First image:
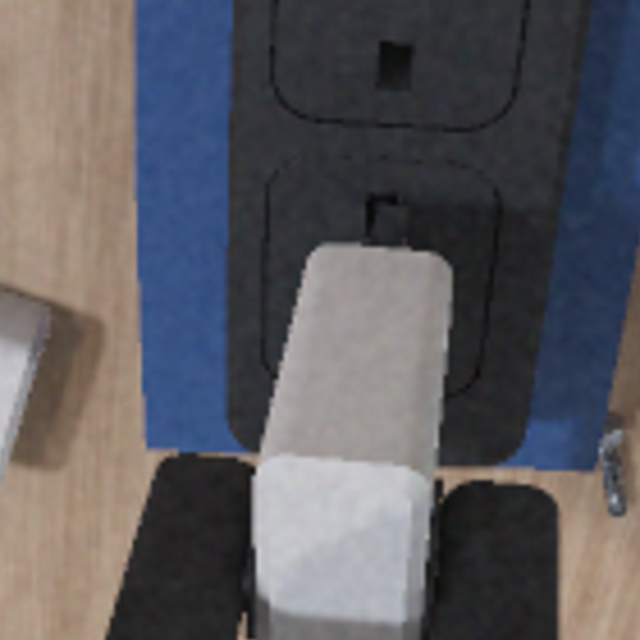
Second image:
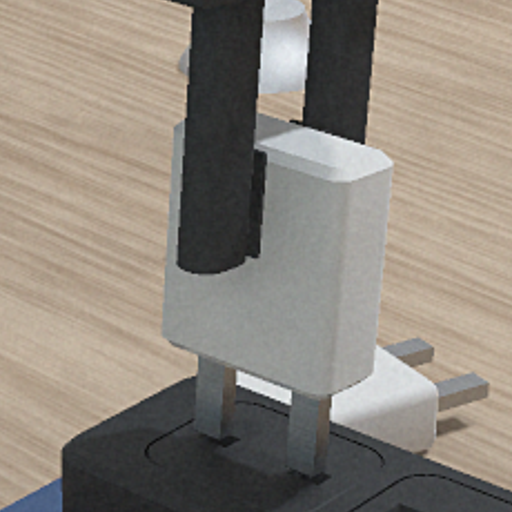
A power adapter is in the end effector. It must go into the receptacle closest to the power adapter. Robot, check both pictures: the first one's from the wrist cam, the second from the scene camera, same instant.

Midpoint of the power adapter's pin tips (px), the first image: x=387, y=292
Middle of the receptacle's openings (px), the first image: x=377, y=284
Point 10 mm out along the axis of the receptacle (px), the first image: x=375, y=325
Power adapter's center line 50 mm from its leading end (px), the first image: x=348, y=536
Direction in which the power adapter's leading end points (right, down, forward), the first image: [-0.01, -0.65, 0.76]
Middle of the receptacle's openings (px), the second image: x=264, y=456
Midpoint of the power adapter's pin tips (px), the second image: x=258, y=452
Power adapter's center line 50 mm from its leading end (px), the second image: x=278, y=201
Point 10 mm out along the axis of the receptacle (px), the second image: x=265, y=409
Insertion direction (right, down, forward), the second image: [-0.04, 0.91, 0.41]
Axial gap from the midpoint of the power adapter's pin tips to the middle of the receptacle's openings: 1.3 mm
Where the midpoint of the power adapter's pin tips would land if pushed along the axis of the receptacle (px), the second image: x=258, y=458
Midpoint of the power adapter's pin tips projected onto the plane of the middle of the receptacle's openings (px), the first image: x=387, y=286
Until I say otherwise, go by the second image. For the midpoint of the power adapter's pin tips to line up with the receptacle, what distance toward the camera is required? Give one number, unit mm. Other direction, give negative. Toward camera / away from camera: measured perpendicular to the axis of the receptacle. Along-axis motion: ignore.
-0.9
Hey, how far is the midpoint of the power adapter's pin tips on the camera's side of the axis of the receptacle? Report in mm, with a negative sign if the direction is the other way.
0.9
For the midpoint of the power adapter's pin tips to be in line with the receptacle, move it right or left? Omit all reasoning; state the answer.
Right
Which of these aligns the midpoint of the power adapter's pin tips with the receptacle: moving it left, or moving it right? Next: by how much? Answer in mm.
Right, 1.1 mm
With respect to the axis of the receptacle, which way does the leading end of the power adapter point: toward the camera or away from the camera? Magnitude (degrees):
Toward, 3°
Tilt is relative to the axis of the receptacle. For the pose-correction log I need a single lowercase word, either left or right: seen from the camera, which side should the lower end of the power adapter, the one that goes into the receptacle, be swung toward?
right
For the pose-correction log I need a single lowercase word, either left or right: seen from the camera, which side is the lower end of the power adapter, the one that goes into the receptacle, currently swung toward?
left
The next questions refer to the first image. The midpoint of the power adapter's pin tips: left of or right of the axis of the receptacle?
Right
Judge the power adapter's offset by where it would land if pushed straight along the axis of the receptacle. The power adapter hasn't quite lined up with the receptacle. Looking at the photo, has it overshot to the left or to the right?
It has overshot to the right.
